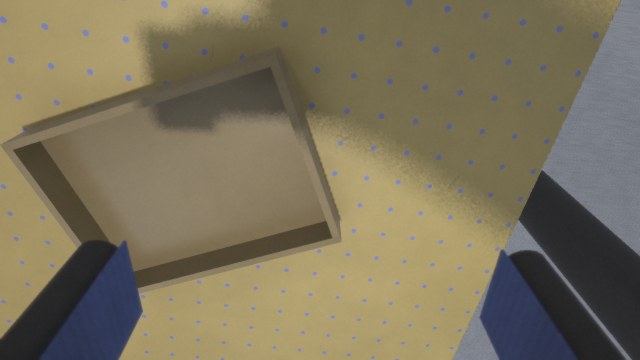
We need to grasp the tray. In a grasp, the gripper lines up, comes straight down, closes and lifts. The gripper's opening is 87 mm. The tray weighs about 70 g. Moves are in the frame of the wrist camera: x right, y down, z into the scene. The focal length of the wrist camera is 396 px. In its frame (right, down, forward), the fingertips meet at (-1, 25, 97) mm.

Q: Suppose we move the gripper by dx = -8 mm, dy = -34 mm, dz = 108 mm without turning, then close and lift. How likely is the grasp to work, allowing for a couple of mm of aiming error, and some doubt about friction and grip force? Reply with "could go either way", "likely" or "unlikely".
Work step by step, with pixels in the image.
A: Open fingertips: (216, 160) and (384, 165)
Their height above the table: 10 mm
Way in: clear.
The fingers overlap it by 11 mm from their tips.
Width at the pads: 11 mm
Once gripped, the pads press on it head-on.
Weight: about 70 g
Center of mass: (191, 182), 68 mm horizontally from the middle of where it's gripped
The pads can hold that.
Answer: likely
